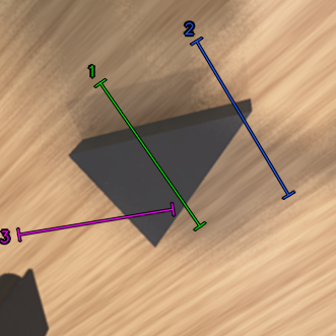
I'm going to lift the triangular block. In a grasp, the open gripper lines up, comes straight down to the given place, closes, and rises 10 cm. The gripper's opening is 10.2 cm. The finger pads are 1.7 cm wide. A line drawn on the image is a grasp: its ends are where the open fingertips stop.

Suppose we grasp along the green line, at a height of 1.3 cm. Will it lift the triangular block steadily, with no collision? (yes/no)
yes
